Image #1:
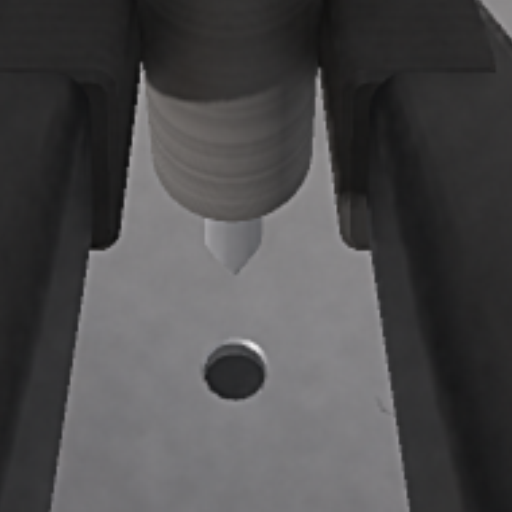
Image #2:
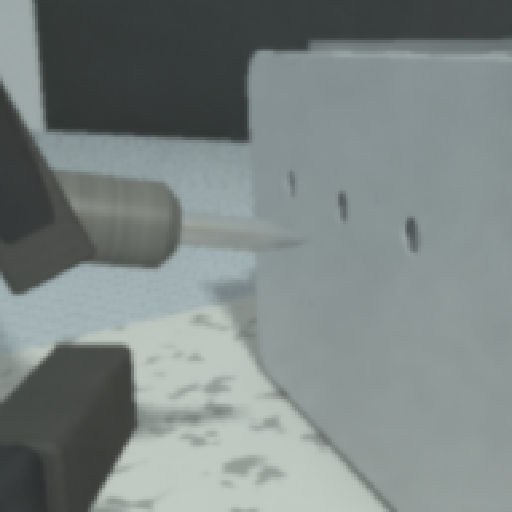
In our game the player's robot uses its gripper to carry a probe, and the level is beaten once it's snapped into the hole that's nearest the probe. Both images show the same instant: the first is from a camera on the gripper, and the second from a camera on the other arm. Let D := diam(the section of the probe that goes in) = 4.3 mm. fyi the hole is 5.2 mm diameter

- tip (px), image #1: [233, 271]
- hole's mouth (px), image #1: [234, 369]
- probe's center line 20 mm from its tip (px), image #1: [232, 148]
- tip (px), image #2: [309, 240]
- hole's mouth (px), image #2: [410, 235]
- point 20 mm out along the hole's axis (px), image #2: [272, 248]
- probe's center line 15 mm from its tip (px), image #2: [200, 229]
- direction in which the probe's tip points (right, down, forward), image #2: [0.91, 0.08, 0.41]
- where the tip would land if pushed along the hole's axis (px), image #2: [410, 231]
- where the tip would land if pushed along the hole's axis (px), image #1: [233, 375]
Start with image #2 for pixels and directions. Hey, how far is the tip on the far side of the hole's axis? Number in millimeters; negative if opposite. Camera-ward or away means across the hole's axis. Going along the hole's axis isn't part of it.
-0.2
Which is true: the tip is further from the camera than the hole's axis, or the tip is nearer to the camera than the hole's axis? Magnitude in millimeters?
0.2 mm nearer
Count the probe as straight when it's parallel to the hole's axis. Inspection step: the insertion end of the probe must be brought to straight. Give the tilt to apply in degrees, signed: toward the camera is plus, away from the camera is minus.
3°
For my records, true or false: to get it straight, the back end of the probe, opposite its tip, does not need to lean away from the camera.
False
